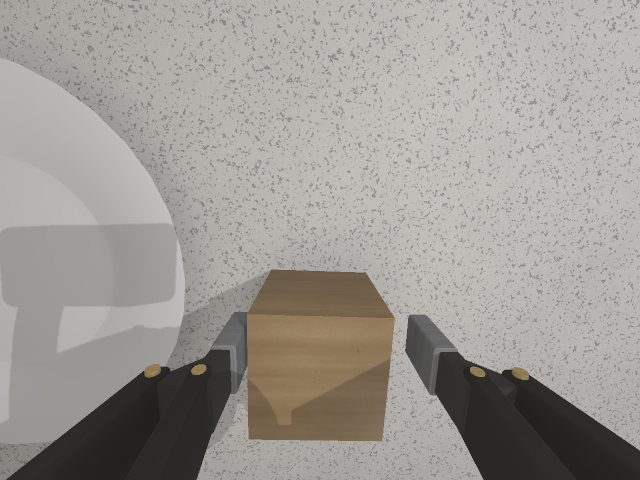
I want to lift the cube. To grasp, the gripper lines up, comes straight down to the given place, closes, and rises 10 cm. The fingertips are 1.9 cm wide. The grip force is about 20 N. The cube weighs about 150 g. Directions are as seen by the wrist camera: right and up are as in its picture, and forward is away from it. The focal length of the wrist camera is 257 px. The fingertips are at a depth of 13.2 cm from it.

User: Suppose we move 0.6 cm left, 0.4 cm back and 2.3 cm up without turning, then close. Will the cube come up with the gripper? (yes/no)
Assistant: yes
